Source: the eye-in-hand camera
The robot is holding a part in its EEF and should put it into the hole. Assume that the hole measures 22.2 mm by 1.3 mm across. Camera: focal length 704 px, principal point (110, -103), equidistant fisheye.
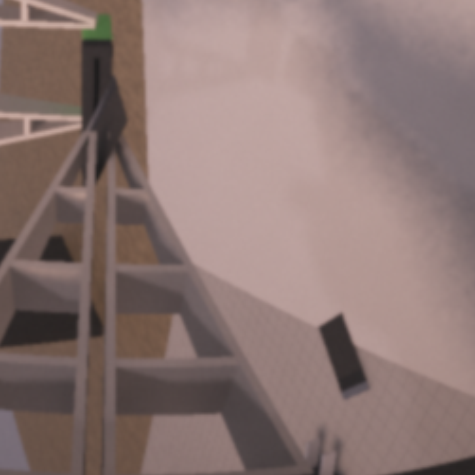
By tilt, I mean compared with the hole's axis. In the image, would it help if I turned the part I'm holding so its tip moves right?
Yes
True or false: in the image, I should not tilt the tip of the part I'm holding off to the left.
True
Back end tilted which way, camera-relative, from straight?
Toward the camera.
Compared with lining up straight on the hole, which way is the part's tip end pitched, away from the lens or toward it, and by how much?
Away from the lens, 12°
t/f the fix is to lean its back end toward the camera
false
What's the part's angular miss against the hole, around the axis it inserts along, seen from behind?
24 degrees clockwise
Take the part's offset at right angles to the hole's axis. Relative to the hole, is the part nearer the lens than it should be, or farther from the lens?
Nearer
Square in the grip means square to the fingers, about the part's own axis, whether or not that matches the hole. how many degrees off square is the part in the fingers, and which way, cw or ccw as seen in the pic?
23° cw
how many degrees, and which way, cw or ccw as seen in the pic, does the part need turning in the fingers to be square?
23° ccw
